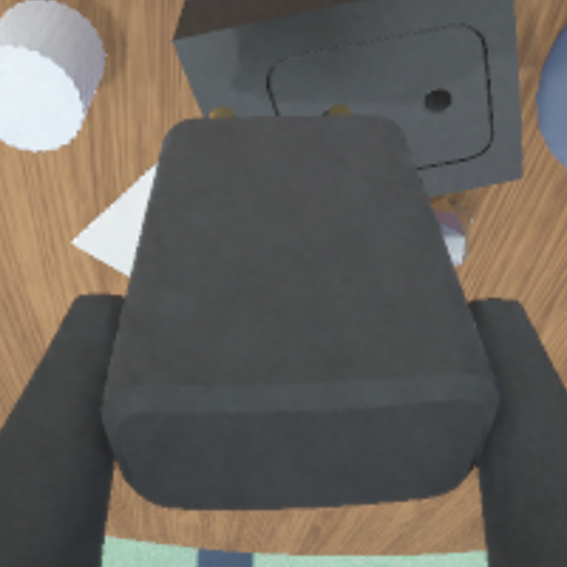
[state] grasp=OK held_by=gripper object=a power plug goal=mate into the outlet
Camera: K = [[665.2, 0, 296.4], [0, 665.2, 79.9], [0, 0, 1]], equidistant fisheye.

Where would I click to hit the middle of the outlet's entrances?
[385, 112]
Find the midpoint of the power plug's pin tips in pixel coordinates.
[281, 115]
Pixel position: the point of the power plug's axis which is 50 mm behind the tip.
[295, 345]
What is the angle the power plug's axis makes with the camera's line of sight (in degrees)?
27.7°
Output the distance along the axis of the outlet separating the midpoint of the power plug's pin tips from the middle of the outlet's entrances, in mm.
7.3 mm
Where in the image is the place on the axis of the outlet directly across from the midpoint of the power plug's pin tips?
[389, 138]
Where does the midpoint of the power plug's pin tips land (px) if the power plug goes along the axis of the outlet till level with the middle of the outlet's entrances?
[282, 89]
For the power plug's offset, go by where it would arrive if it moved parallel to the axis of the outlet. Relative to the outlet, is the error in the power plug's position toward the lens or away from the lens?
Toward the lens
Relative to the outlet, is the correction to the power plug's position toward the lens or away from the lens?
Away from the lens
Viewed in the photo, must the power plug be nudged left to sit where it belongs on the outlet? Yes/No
No
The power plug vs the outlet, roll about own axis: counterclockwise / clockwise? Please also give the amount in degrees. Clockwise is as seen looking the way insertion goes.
Clockwise, 14.2°
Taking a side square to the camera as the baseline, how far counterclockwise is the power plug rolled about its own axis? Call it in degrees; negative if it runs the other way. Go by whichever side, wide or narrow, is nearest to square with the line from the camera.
-2.5
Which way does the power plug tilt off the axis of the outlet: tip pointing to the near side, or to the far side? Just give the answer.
Far side
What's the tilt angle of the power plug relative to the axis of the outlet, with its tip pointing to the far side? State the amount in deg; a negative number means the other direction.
10.1
